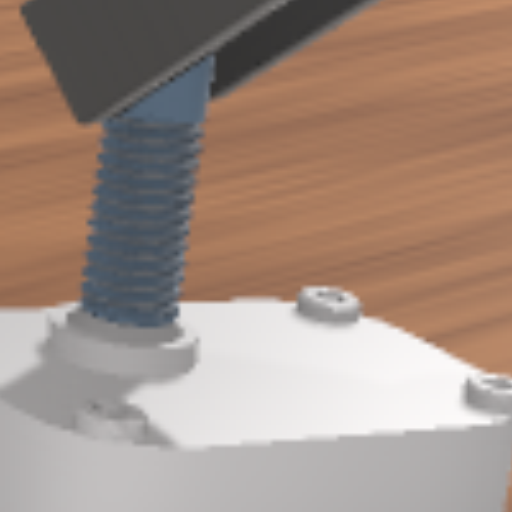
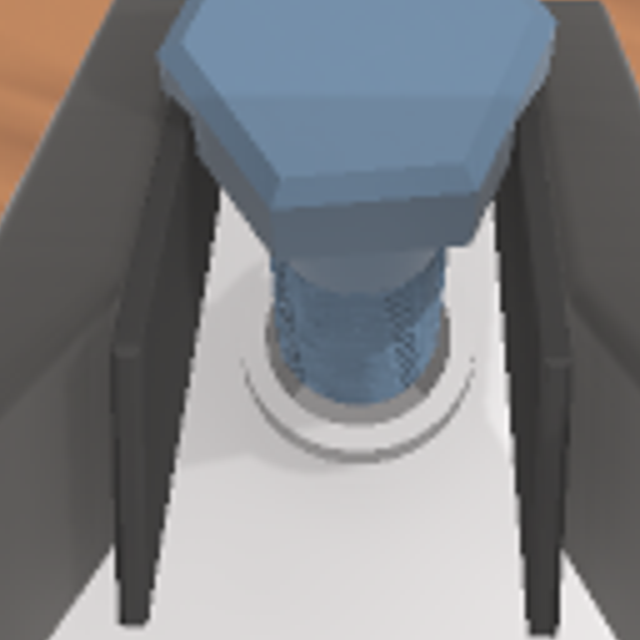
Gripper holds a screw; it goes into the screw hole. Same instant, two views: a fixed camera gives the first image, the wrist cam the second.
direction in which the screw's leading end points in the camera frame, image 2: [0.01, 0.46, 0.89]
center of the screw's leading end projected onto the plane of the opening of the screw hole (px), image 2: [358, 336]
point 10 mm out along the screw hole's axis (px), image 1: [138, 225]
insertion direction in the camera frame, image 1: [-0.19, 0.91, 0.38]
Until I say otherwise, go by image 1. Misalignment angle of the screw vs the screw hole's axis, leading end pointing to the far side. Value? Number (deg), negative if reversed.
0
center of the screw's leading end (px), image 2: [358, 329]
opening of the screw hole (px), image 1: [125, 325]
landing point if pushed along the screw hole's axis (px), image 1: [126, 325]
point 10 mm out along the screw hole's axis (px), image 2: [357, 279]
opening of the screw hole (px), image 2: [358, 334]
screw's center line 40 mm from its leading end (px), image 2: [357, 45]
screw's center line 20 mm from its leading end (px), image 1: [155, 110]
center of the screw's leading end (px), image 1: [128, 312]
